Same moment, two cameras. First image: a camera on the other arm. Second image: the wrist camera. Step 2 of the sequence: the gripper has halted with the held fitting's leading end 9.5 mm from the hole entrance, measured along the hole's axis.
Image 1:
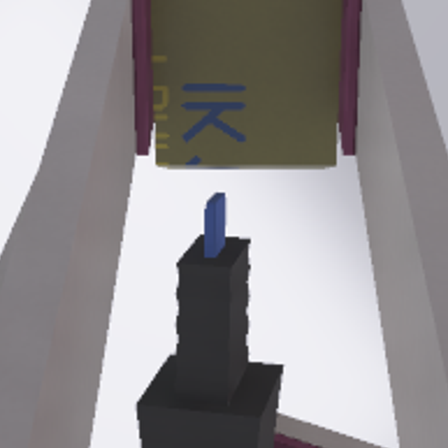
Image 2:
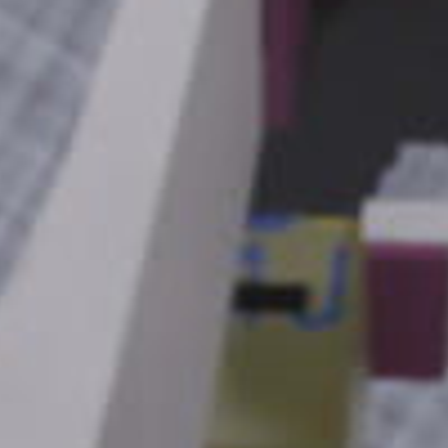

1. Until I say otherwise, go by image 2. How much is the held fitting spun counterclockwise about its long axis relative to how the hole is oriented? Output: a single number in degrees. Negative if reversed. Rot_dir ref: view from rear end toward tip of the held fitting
12
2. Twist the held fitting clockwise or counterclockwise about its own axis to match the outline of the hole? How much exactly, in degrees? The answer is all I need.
Clockwise, 12 deg
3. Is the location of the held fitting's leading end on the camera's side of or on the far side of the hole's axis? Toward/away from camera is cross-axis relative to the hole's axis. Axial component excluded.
Far side
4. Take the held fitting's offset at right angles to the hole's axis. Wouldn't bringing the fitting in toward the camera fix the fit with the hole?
Yes
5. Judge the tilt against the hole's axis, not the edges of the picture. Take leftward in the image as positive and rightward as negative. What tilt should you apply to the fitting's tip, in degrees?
-20°
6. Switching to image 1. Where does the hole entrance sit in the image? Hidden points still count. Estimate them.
(224, 142)
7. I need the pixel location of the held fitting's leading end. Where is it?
(215, 197)
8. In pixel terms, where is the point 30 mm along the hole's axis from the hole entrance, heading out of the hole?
(225, 317)
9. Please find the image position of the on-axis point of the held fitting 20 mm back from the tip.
(213, 339)
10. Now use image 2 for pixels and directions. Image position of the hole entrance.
(263, 297)
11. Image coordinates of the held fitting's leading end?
(250, 222)
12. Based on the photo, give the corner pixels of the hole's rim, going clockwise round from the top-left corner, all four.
(221, 282), (308, 284), (306, 312), (218, 310)
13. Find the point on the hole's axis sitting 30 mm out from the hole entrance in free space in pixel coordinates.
(243, 91)
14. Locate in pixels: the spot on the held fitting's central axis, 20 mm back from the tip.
(329, 88)
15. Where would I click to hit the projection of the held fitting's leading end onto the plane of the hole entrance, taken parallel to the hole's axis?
(256, 282)
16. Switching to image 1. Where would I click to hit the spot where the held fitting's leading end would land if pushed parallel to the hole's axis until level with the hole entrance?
(215, 139)
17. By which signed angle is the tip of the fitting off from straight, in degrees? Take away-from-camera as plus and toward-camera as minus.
+20°
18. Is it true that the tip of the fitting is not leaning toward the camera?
Yes
